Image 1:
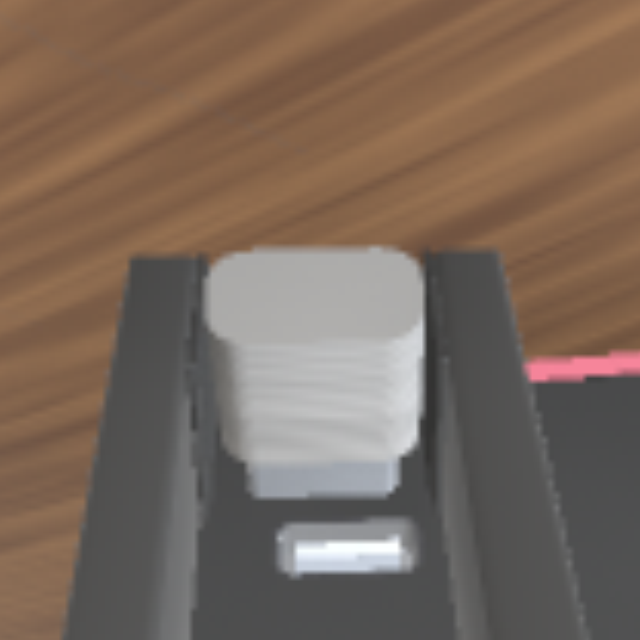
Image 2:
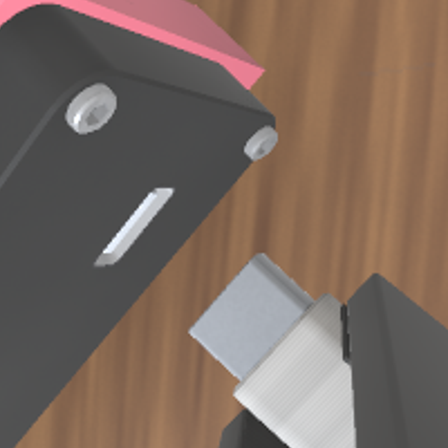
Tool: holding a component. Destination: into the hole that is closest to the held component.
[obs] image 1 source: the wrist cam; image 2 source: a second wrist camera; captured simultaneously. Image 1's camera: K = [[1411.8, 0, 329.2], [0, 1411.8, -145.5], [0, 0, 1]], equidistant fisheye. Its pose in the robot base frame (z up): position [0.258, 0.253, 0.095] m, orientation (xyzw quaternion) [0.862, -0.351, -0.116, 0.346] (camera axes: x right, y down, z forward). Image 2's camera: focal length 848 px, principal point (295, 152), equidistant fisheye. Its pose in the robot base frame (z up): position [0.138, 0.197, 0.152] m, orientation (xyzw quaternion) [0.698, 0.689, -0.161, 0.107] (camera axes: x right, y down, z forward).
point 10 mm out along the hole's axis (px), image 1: (348, 521)
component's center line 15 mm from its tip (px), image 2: (293, 355)
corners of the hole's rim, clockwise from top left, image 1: (277, 524), (414, 518), (418, 568), (279, 574)
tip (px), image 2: (224, 291)
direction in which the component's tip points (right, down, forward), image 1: [0.02, 0.84, 0.54]
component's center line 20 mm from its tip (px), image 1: (318, 379)
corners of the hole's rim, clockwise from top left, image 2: (154, 187), (176, 188), (115, 264), (91, 265)
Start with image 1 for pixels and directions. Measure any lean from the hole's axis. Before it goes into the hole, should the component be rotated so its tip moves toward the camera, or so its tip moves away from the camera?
It should be rotated so its tip moves away from the camera.
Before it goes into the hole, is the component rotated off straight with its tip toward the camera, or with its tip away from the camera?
It's rotated with its tip toward the camera.
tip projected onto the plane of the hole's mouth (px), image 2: (154, 214)
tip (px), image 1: (322, 475)
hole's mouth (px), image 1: (347, 547)
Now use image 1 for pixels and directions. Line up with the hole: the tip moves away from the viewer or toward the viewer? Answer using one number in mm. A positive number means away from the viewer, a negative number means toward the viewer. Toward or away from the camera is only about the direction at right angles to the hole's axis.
-3.0
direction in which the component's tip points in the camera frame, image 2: [-0.73, -0.66, 0.16]
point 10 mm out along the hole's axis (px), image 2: (171, 270)
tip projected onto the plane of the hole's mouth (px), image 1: (323, 525)
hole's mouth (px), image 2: (133, 227)
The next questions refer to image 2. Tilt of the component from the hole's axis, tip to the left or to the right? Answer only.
left
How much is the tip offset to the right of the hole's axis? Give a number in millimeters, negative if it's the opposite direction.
4.0
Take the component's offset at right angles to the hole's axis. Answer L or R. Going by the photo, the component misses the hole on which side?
R
